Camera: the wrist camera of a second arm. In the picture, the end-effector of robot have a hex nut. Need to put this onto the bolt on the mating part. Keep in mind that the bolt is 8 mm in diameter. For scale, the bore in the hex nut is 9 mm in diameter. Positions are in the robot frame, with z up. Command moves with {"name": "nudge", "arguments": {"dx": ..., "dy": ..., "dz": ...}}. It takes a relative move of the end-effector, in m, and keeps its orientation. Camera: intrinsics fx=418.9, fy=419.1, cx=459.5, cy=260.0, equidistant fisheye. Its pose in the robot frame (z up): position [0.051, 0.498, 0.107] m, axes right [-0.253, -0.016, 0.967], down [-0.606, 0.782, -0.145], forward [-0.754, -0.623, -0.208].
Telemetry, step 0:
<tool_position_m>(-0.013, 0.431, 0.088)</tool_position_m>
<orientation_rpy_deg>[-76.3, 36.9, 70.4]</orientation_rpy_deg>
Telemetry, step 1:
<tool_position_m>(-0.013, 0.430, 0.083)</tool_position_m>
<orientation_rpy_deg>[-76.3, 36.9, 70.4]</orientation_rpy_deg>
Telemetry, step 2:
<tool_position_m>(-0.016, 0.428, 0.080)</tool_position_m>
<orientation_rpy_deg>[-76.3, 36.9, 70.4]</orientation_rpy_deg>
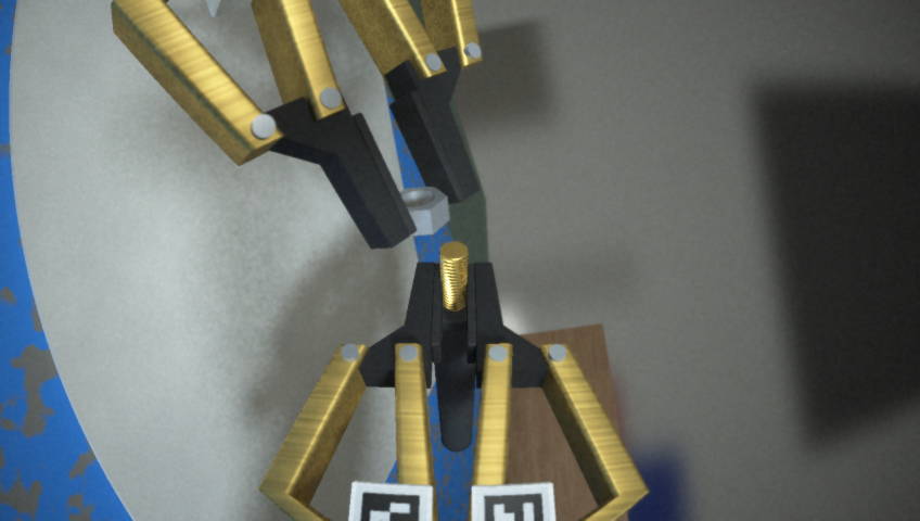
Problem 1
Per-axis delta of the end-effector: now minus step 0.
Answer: (-0.003, -0.003, -0.008)
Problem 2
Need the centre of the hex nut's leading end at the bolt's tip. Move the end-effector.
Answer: {"name": "nudge", "arguments": {"dx": -0.014, "dy": -0.002, "dz": 0.005}}
